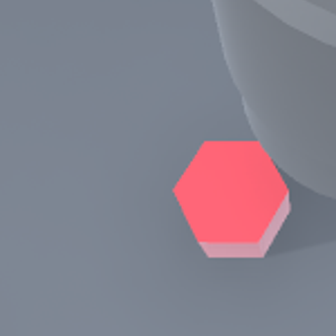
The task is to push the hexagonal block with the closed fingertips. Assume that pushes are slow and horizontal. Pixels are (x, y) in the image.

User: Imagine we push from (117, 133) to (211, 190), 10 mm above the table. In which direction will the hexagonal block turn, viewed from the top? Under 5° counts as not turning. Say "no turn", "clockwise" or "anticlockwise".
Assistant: no turn
